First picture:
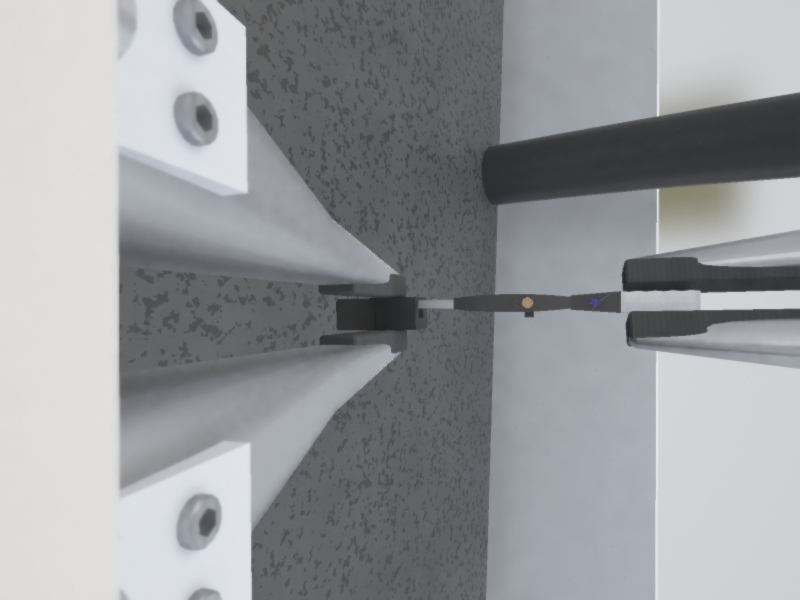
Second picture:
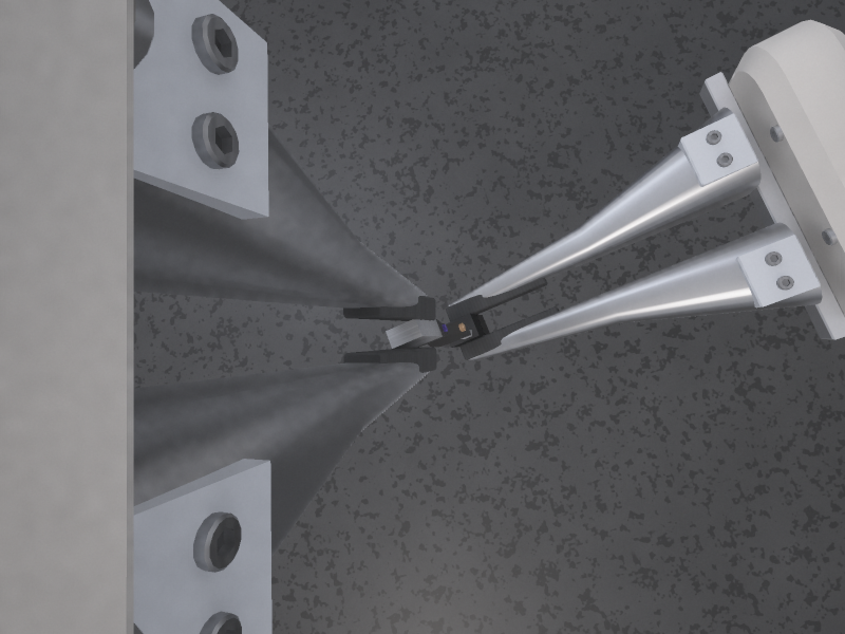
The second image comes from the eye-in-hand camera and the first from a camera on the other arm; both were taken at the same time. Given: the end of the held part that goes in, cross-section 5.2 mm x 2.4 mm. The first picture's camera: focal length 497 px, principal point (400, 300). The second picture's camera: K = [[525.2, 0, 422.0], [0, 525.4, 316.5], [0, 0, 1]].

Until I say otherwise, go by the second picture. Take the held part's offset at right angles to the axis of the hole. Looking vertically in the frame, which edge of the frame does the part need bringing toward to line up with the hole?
The top edge

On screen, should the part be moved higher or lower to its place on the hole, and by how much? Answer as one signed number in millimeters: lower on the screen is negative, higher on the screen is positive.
+1.6 mm

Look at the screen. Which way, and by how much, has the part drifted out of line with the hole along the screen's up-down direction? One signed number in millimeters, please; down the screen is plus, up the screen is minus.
+1.6 mm

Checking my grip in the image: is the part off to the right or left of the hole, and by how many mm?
Right, 2.6 mm
